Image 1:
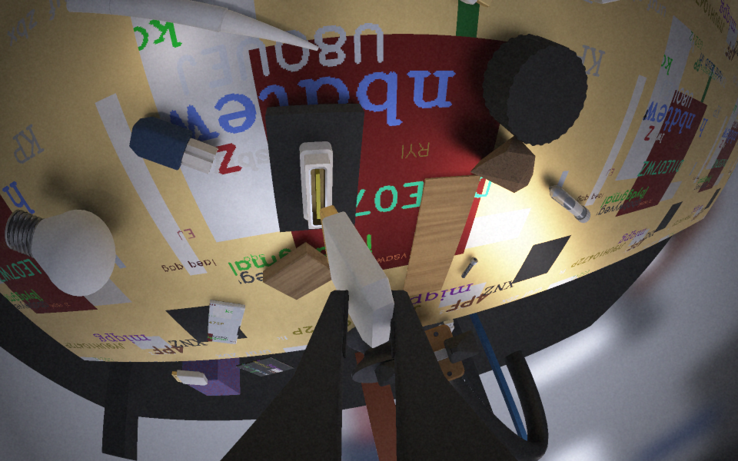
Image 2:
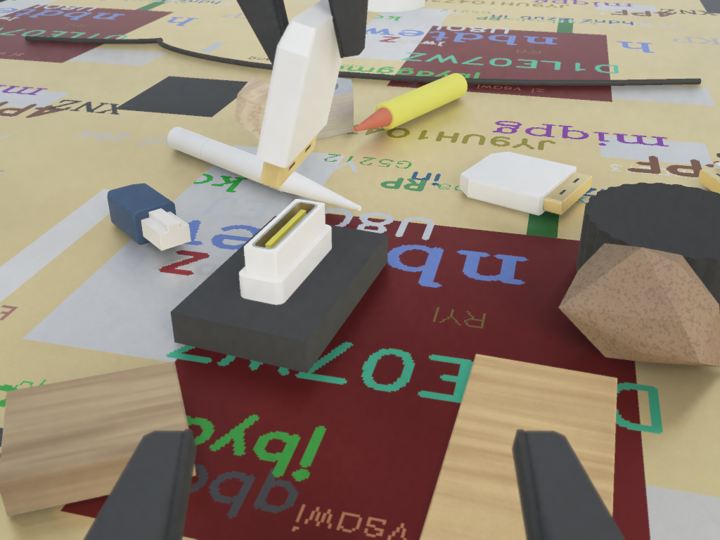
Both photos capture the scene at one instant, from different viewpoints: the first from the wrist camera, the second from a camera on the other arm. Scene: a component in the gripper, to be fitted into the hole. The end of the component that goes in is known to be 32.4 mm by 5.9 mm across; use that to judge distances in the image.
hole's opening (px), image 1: [318, 199]
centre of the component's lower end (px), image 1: [330, 236]
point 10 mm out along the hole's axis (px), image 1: [320, 213]
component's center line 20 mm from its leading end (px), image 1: [350, 272]
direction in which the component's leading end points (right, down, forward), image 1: [-0.44, -0.65, 0.62]
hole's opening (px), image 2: [286, 224]
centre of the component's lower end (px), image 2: [288, 164]
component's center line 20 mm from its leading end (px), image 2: [301, 101]
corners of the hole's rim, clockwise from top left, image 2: [253, 245], [299, 202], [316, 205], [272, 249]
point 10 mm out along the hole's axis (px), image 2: [285, 194]
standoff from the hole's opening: 21.1 mm
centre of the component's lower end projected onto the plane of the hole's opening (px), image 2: [291, 229]
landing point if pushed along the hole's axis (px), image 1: [324, 203]
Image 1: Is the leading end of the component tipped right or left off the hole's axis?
left
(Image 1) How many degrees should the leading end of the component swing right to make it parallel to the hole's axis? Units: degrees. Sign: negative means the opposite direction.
14
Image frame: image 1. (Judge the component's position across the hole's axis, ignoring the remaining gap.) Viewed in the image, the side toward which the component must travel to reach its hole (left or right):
Left
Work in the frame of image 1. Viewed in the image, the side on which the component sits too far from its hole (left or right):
Right
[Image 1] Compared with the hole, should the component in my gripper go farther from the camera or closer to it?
It should go closer to the camera.
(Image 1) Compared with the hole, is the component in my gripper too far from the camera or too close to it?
It's too far from the camera.
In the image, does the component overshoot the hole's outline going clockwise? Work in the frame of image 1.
No.
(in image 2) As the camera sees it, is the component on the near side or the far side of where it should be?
the near side
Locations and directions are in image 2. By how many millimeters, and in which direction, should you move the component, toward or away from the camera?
3.8 mm away from the camera
